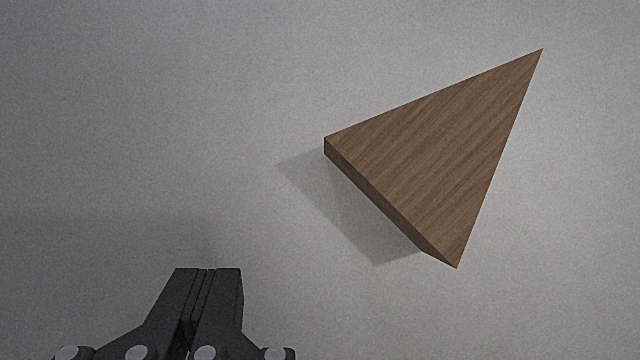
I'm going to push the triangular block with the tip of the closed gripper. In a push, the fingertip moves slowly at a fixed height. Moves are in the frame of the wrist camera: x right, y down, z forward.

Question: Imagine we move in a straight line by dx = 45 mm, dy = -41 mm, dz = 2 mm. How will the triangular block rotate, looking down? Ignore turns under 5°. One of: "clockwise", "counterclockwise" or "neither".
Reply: clockwise

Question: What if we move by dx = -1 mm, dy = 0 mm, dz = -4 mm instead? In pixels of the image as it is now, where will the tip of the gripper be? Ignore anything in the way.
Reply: (203, 288)

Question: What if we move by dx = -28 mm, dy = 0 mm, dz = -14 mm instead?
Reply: (85, 298)

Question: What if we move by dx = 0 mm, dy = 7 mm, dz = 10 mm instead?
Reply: (218, 297)

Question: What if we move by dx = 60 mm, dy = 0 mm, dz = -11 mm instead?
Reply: (429, 295)

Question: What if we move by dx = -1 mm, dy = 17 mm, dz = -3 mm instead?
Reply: (202, 347)
